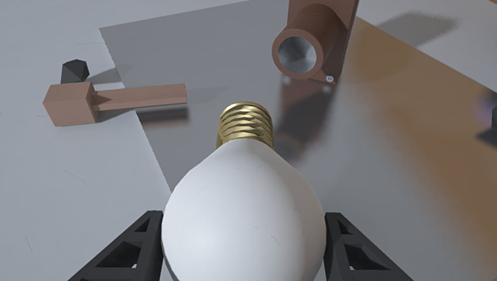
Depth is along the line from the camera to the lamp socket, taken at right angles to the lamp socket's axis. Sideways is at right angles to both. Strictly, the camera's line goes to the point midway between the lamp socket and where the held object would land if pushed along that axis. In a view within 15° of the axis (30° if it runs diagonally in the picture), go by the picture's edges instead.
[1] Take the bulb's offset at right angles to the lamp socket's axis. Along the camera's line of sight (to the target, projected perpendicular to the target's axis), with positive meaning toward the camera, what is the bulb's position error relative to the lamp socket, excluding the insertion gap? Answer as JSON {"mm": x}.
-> {"mm": 9.0}

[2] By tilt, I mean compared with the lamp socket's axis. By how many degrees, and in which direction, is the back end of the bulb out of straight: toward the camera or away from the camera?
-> 12°, toward the camera

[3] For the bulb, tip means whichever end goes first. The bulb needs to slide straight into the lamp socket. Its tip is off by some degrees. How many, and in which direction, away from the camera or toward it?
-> 12 degrees, away from the camera.

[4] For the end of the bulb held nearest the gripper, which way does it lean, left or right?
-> right

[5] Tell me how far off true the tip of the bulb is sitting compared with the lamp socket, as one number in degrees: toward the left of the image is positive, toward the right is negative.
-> 22°
